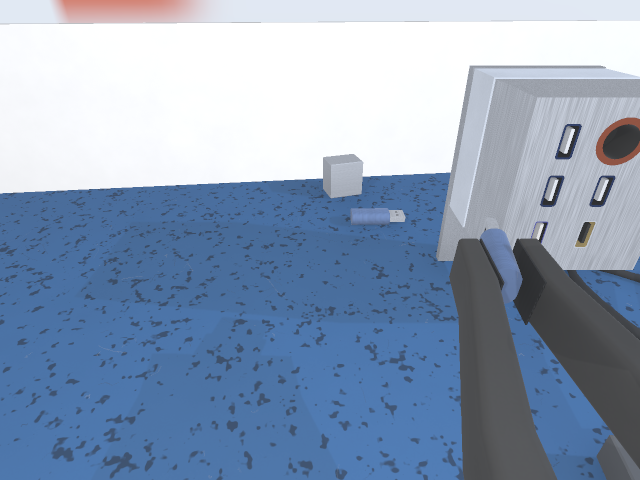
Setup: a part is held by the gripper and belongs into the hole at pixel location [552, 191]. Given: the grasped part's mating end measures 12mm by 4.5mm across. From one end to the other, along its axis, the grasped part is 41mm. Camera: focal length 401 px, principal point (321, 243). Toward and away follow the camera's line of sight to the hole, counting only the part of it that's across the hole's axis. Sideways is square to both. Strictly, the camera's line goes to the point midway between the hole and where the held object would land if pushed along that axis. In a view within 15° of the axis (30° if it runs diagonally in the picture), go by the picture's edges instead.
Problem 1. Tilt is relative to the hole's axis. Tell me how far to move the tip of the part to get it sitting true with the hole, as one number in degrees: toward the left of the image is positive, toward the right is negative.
7.9°
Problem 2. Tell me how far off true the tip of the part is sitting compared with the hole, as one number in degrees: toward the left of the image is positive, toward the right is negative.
-7.9°
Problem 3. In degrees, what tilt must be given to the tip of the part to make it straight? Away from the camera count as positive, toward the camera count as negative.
-8.8°
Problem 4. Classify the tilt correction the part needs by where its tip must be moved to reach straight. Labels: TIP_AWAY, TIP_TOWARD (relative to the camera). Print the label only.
TIP_TOWARD
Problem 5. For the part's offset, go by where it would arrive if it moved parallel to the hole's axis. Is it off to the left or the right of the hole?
left
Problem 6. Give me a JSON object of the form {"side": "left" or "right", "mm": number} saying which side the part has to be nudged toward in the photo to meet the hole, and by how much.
{"side": "right", "mm": 28.9}
